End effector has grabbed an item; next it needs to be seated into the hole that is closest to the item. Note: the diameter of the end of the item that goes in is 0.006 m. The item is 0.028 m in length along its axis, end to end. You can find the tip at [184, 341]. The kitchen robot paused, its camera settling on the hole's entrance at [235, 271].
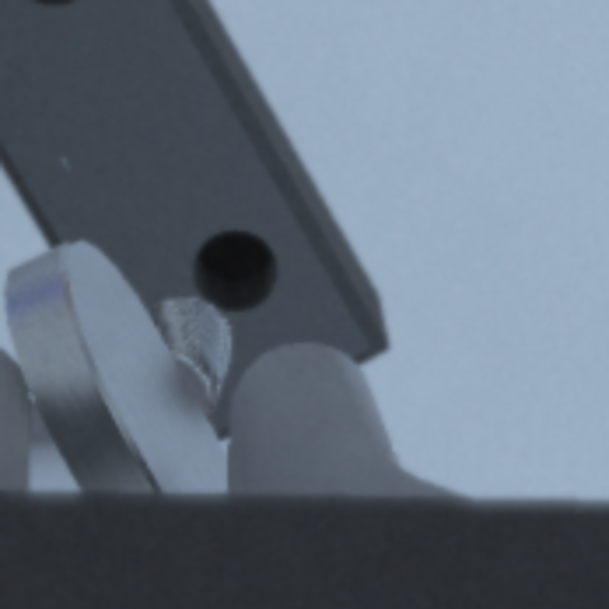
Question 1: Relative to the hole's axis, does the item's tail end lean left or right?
Left

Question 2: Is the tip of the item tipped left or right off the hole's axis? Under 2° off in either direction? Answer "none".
Right
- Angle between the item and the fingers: 9°
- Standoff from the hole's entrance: 30 mm

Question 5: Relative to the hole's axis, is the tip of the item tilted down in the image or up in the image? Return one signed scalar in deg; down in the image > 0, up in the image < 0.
0
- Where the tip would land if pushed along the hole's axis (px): [191, 221]
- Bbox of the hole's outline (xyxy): [192, 230, 277, 312]

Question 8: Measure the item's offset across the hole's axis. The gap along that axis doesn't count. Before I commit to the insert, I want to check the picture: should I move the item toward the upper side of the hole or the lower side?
Move it toward the lower side in the picture.

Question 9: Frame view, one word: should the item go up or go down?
down
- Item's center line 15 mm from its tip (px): [156, 417]
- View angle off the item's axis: 17°
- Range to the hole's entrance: 18.6 cm
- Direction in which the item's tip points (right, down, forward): [0.09, -0.22, 0.97]
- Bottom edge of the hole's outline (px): [235, 312]
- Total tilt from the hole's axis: 5°
